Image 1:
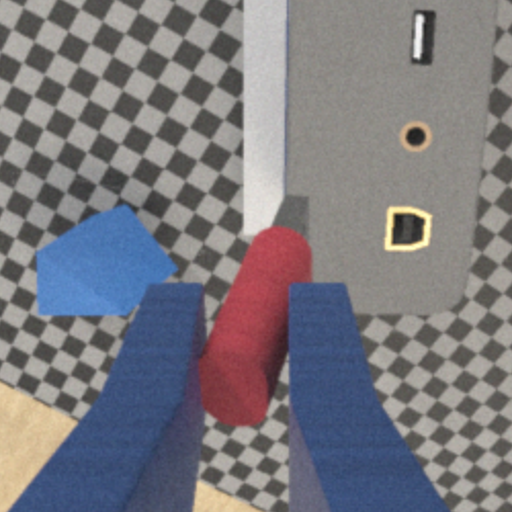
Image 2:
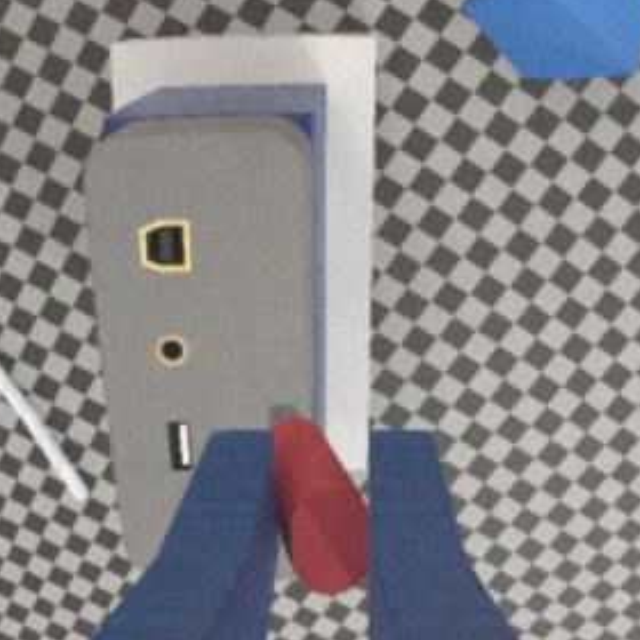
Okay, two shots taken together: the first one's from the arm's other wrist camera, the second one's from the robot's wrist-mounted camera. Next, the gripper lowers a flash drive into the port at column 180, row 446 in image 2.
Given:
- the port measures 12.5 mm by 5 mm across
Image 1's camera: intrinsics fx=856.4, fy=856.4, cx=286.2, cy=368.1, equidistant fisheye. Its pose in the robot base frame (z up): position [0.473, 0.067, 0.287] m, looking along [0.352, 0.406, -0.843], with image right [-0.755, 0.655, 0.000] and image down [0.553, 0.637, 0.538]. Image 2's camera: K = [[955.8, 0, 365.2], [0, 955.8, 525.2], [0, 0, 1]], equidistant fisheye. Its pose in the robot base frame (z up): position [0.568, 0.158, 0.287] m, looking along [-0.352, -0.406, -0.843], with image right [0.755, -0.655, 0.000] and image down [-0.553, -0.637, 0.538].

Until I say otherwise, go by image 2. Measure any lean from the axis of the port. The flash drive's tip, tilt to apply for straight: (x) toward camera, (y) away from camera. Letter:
x
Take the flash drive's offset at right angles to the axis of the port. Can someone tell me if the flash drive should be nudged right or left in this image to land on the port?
It should be nudged left.
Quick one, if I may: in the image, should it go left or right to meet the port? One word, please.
left
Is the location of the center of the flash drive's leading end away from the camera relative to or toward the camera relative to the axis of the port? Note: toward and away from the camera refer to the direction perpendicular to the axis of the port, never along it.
toward
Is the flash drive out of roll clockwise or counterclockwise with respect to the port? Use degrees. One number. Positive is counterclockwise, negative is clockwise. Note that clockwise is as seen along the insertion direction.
1
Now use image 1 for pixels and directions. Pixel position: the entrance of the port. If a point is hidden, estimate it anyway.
(423, 37)
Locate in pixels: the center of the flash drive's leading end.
(297, 223)
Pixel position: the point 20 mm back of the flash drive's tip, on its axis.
(271, 290)
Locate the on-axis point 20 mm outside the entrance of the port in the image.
(438, 56)
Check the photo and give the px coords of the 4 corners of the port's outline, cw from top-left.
(413, 9), (436, 10), (432, 65), (409, 64)
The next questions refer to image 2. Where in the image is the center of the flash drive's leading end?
(283, 439)
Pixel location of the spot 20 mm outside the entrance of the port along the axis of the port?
(163, 491)
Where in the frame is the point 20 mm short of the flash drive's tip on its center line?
(302, 479)
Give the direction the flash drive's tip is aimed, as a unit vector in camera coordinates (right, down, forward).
[-0.22, -0.38, 0.90]
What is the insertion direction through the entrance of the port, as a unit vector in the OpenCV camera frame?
[0.00, -0.54, 0.84]
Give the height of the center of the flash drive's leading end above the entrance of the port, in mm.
46 mm
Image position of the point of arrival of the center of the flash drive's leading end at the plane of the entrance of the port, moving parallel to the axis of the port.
(300, 337)
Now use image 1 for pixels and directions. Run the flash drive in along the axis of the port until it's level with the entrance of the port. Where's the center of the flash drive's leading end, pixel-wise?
(295, 145)
